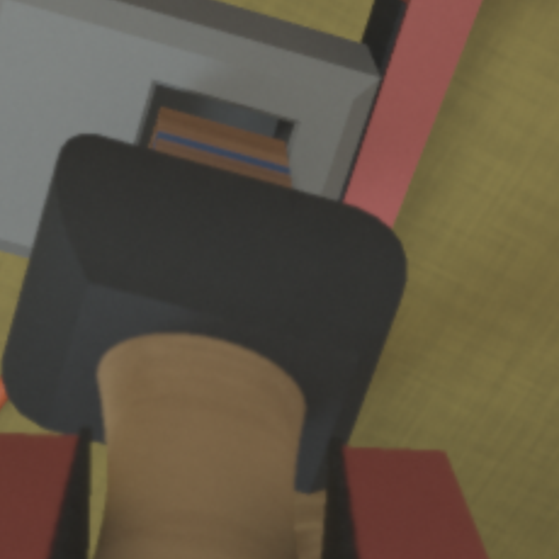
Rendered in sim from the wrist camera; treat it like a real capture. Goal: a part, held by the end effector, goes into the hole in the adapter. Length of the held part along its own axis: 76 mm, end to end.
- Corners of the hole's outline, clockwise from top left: (156, 85), (295, 124), (253, 252), (117, 215)
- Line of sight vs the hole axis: 20°
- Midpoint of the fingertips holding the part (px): (205, 555)
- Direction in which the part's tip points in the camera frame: [-0.05, -0.33, 0.94]
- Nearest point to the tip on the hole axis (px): (205, 178)
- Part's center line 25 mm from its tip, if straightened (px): (203, 282)
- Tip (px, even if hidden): (205, 180)
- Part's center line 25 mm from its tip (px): (203, 281)
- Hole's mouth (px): (205, 170)
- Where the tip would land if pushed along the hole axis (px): (205, 172)
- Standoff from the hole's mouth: 2 mm
